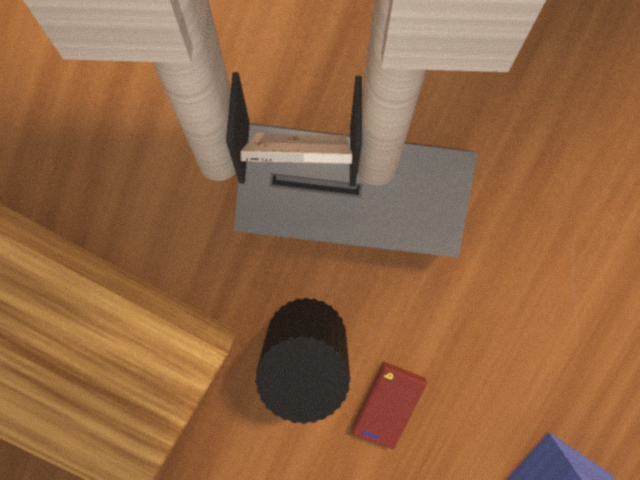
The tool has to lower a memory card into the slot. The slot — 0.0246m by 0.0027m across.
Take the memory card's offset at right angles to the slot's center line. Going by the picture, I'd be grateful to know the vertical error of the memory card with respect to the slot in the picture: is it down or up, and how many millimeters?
Up, 13.3 mm
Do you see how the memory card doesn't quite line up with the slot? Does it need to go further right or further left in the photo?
It needs to go further right.
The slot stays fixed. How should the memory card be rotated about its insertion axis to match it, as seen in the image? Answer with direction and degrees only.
clockwise 5 degrees
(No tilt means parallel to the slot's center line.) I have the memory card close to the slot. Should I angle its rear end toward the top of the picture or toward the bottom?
Top
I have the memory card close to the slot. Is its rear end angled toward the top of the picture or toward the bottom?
Bottom
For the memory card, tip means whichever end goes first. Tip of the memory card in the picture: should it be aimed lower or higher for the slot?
lower
